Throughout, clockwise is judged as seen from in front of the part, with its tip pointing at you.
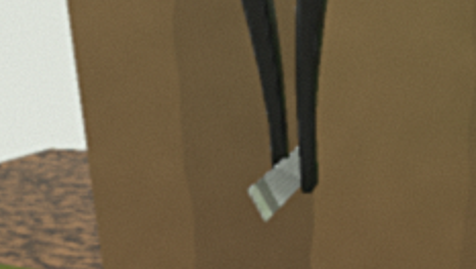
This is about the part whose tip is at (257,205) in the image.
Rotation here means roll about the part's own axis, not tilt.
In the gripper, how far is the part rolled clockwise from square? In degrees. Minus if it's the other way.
-27.8
